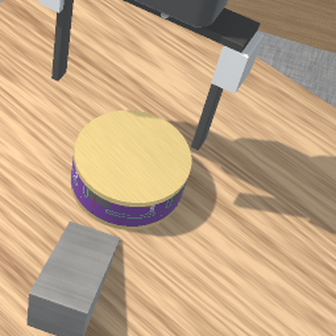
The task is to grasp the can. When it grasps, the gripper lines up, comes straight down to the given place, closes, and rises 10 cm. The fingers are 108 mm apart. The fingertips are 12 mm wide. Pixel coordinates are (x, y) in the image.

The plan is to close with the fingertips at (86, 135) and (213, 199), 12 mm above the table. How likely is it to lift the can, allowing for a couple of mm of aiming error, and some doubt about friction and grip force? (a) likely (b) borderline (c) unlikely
a
